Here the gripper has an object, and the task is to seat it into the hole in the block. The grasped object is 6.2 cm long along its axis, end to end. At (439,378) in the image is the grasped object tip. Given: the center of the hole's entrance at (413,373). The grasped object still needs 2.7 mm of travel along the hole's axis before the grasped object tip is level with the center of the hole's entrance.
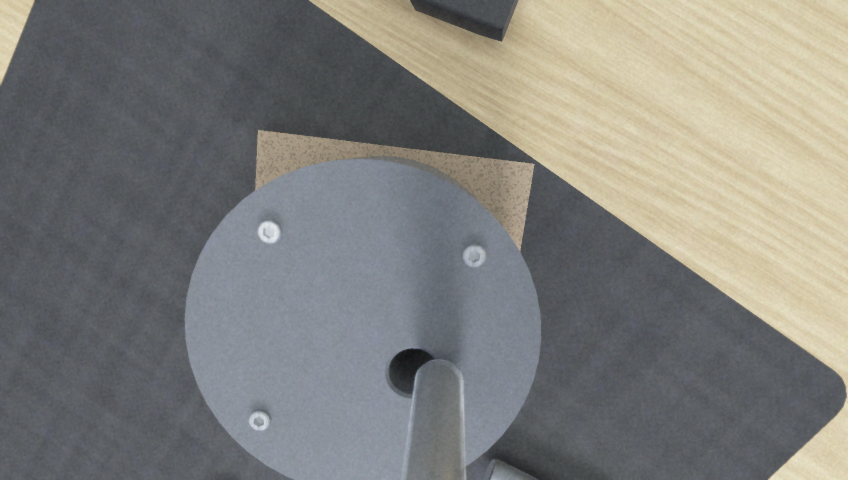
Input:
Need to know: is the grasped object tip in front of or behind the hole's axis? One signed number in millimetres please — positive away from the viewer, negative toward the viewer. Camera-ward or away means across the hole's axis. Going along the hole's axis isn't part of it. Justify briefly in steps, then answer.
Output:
Tip at (439,378), hole at (413,373)
Gap along the axis ≈ 2.7 mm
Pushed straight in, it lands at (438,371)
Its miss has a component of 1.4 px toward the viewer
Scale that way ≈ 4.54 px/mm
Offset = 1.4 / 4.54 = 0.3 mm
Answer: -0.3
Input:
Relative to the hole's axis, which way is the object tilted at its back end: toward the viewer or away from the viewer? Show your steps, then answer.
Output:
If it were straight, the object would be seen about 27° from end-on
It's seen about 35° from end-on
Its back end leans 35 - 27 = 8° away from the viewer, so its tip points toward the viewer
Answer: Away
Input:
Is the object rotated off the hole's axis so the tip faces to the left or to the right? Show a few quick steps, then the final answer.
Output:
Tip at (439,378)
20 mm back along its center line: (435,452)
If it were straight, that would be at (442,438)
The difference has a component of 7.1 px to the left
At about 6.36 px/mm, that's 7.1 / 6.36 = 1.1 mm
Its back end leans asin(1.1 / 20) = 3° that way, so its tip points to the right
Answer: Right
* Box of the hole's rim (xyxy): [388, 349, 438, 395]
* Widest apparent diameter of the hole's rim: 50 px
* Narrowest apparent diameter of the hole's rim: 46 px
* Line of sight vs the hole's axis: 27 degrees
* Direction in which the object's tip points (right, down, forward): [0.06, -0.33, 0.94]
